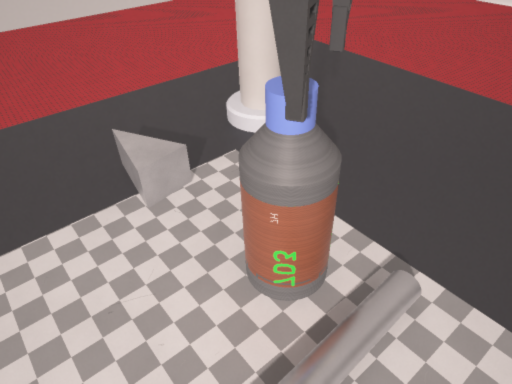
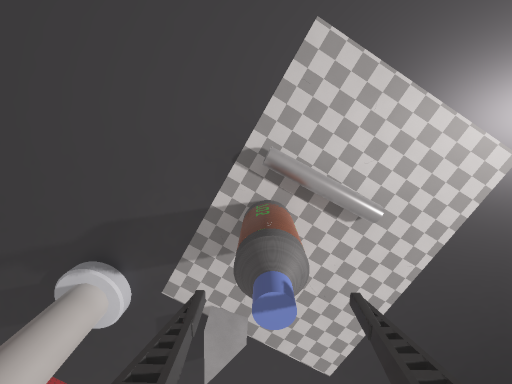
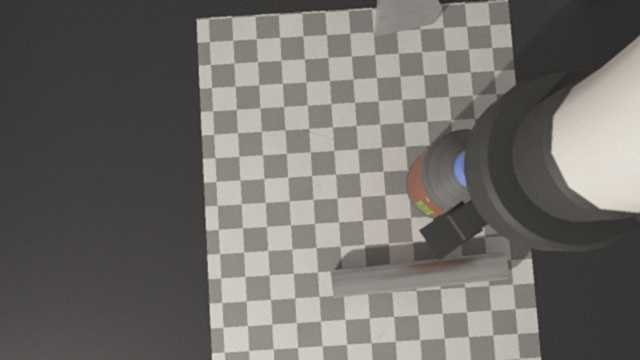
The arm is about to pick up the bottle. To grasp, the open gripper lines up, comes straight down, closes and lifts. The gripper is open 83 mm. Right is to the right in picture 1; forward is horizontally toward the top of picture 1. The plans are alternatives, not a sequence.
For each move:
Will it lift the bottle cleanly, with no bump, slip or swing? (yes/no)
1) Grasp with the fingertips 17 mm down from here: no
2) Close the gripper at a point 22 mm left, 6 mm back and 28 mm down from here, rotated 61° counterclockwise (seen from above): no
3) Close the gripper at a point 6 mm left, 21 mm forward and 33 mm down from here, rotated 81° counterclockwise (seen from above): no
